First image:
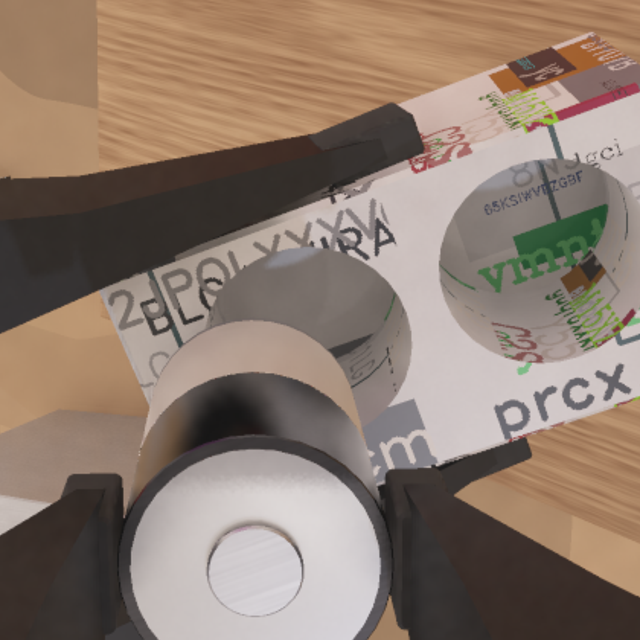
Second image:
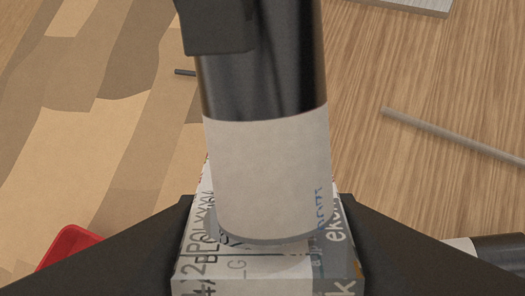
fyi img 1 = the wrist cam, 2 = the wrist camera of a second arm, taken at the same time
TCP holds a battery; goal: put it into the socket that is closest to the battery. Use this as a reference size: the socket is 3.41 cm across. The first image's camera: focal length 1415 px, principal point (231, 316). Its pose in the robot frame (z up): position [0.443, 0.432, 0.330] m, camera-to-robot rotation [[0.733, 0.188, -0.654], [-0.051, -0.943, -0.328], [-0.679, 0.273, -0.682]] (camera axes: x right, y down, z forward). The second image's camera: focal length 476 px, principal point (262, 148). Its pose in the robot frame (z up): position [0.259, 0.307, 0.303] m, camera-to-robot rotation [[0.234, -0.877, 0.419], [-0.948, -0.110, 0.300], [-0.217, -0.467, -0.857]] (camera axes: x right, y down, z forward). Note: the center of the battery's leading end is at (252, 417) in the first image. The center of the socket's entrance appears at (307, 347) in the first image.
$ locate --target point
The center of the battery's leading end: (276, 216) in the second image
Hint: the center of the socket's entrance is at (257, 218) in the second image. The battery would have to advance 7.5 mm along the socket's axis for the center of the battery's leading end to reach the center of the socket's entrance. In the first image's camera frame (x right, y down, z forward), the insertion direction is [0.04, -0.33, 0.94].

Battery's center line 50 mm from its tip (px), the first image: (254, 533)
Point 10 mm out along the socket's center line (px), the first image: (308, 369)
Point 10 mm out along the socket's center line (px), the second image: (256, 190)
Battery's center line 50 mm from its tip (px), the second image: (257, 37)
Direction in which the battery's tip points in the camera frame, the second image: [0.10, 0.94, 0.31]
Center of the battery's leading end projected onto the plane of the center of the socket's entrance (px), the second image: (276, 239)
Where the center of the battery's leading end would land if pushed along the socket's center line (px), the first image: (253, 399)
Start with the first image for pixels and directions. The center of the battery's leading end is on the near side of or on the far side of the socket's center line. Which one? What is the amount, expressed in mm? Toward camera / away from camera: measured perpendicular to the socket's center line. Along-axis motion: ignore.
Far side, 9.4 mm
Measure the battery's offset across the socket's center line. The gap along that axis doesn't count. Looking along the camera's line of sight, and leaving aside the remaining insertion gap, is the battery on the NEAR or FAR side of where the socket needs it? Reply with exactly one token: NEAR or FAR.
FAR
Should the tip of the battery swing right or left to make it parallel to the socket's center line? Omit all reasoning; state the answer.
Right
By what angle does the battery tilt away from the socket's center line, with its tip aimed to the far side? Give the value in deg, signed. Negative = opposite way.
6.3
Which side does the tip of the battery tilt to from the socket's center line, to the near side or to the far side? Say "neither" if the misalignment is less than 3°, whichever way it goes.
Far side
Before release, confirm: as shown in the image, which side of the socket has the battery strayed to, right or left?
Left
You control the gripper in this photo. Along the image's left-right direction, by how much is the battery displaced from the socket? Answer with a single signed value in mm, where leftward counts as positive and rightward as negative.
+8.7 mm
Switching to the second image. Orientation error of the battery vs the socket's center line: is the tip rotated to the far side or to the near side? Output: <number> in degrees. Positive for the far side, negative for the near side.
-3.7
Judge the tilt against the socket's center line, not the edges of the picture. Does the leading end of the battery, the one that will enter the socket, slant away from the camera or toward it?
toward
